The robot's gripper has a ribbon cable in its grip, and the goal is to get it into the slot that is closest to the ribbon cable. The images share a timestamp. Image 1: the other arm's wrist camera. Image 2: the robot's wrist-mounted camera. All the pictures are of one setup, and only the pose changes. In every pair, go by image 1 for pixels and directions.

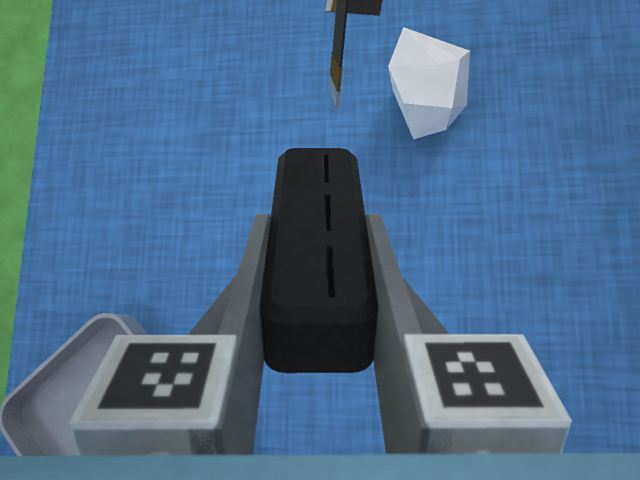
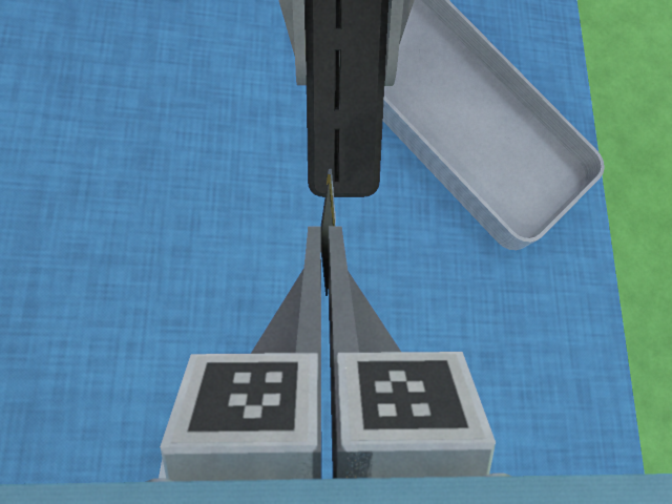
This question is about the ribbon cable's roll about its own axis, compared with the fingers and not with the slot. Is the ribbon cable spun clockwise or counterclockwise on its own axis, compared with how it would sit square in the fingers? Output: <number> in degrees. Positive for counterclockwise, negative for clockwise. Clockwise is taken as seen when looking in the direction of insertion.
5
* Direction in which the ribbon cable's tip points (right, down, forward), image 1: [-0.08, 0.84, 0.53]

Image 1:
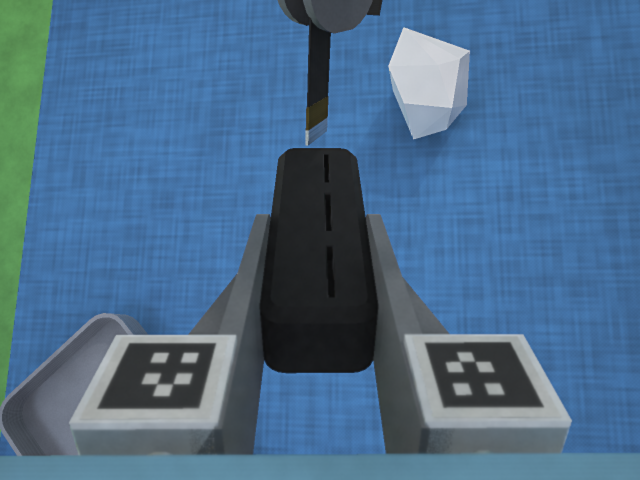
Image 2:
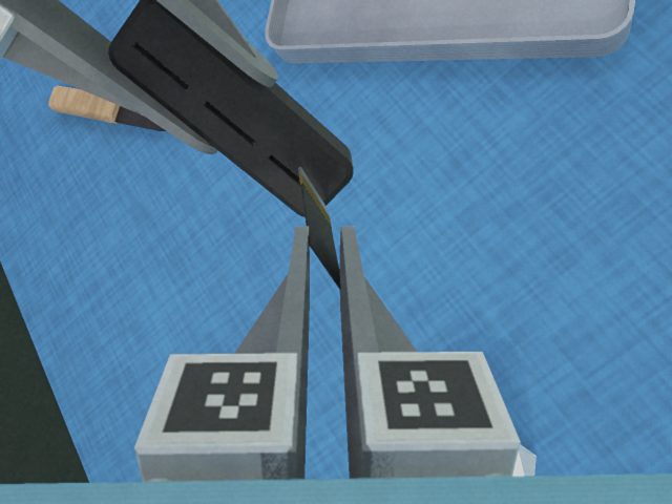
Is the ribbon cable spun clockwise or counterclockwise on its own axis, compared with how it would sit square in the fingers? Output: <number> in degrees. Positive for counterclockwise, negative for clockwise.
28
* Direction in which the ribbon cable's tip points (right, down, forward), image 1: [-0.04, 0.89, 0.45]
